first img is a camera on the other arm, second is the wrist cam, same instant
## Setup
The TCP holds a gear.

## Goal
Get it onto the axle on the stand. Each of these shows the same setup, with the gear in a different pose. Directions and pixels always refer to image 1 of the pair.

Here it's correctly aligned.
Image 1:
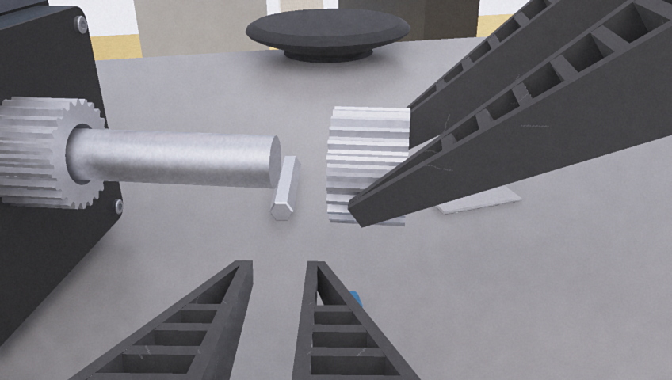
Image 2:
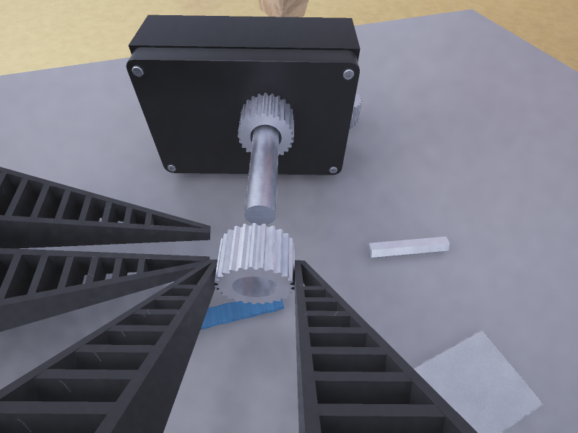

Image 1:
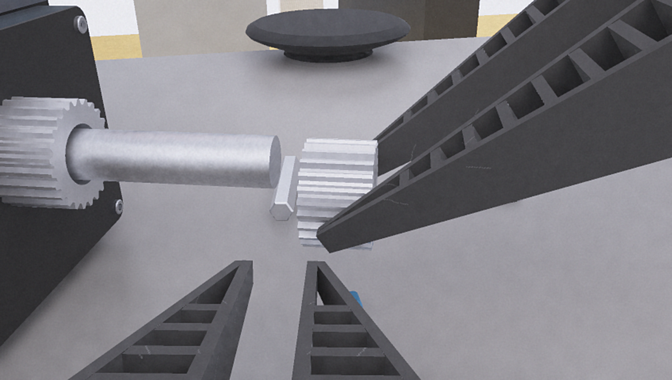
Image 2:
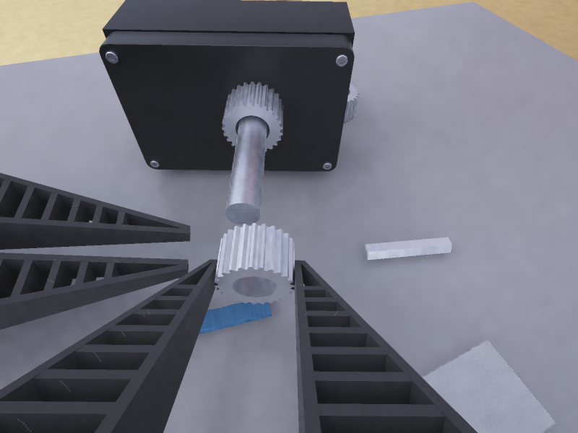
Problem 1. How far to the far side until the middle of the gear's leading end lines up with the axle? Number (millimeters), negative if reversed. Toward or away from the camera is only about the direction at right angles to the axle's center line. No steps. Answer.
-9.4

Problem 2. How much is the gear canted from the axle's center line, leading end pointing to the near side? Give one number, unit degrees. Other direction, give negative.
0

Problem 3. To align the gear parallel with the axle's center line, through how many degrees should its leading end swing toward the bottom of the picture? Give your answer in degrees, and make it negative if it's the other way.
0
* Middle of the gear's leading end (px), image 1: [306, 192]
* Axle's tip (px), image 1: [275, 162]
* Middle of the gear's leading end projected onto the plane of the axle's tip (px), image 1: [282, 191]

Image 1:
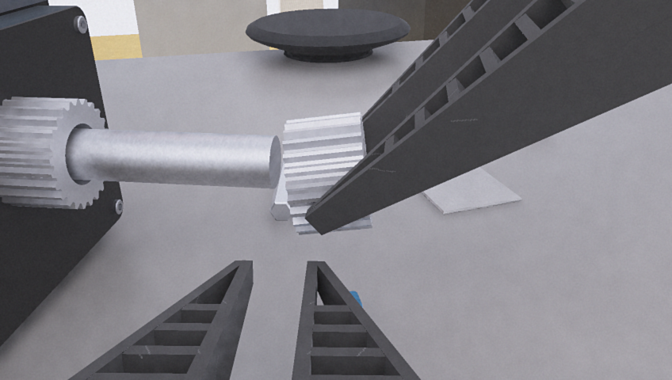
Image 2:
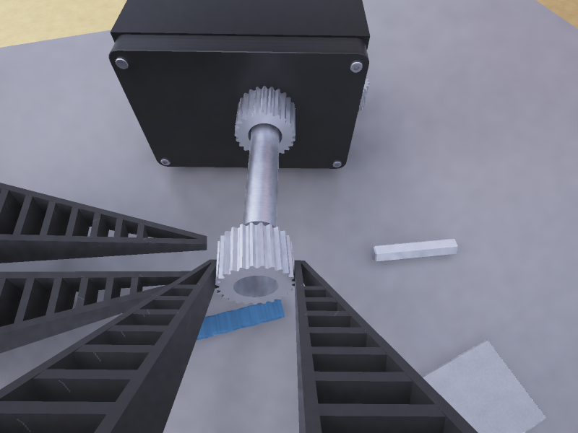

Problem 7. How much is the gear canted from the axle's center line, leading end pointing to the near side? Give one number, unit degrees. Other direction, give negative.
+2

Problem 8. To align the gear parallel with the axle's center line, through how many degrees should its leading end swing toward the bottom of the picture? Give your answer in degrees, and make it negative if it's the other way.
-8
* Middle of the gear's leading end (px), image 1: [294, 177]
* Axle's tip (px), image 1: [275, 162]
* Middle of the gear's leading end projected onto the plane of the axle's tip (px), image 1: [274, 176]
